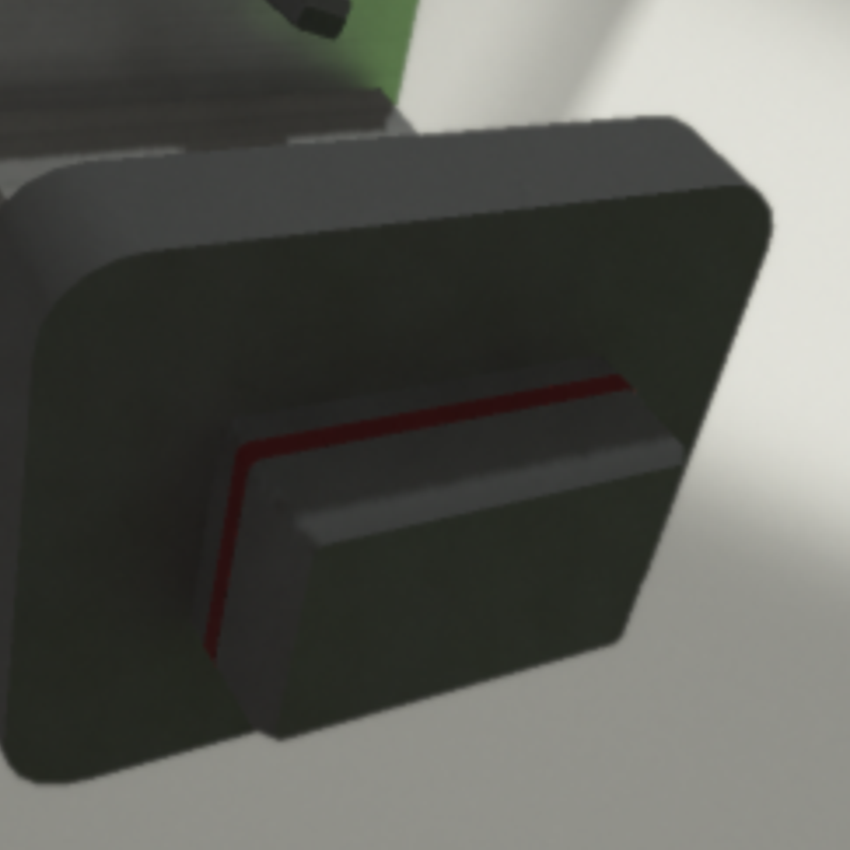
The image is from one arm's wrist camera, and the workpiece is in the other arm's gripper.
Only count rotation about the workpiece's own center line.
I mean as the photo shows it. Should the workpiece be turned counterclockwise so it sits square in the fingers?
no
